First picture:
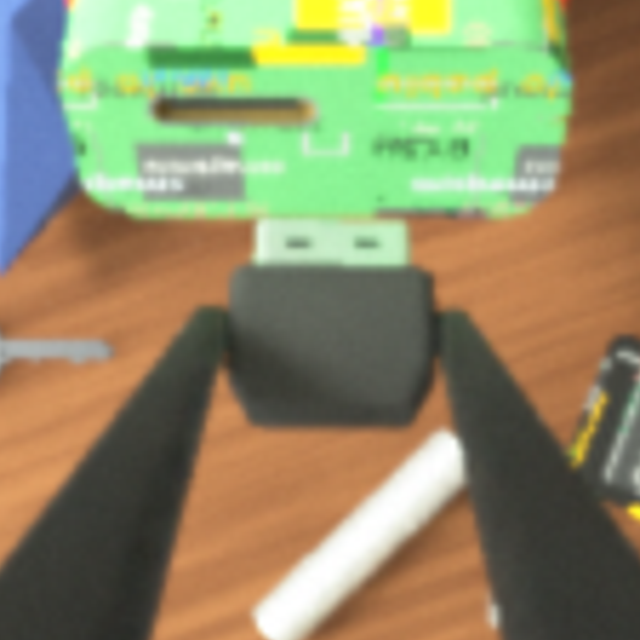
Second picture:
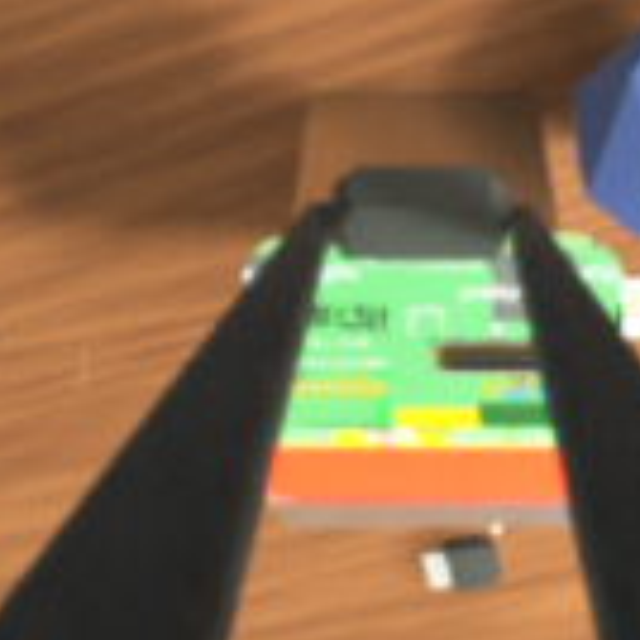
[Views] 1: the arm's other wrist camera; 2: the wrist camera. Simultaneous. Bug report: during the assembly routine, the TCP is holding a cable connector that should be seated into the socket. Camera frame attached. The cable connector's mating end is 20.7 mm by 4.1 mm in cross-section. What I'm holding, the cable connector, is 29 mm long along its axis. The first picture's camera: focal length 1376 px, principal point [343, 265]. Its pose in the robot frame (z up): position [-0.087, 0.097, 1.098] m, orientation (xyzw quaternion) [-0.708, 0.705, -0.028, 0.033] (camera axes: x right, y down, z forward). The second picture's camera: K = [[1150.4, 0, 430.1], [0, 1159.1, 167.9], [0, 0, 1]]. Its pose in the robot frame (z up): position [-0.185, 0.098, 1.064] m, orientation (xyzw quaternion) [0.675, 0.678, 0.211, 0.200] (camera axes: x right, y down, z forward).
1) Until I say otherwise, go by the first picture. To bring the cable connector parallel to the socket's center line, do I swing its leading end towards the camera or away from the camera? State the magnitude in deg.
0 degrees

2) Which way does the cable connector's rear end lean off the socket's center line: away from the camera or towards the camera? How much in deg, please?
0 degrees

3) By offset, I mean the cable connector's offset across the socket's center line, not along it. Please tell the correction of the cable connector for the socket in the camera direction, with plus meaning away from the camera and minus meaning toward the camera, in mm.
-14.1 mm

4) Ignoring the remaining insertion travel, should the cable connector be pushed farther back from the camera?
No.

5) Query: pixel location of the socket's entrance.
[232, 110]

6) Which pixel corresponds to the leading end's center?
[333, 228]

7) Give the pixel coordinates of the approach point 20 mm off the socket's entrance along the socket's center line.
[223, 232]

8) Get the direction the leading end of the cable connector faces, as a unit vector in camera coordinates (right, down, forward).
[0.01, -0.80, 0.60]

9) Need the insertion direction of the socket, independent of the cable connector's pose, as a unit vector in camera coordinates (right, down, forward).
[0.01, -0.80, 0.60]

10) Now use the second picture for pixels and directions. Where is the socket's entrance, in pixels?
[498, 357]

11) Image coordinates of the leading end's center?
[420, 257]

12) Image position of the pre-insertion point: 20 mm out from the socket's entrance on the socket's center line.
[507, 322]

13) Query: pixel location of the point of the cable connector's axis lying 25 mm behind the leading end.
[421, 197]

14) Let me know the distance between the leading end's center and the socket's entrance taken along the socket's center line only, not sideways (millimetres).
7.6 mm

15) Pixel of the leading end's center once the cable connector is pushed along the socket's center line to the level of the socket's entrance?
[419, 272]

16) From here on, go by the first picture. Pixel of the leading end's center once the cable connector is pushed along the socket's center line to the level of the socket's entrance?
[334, 185]
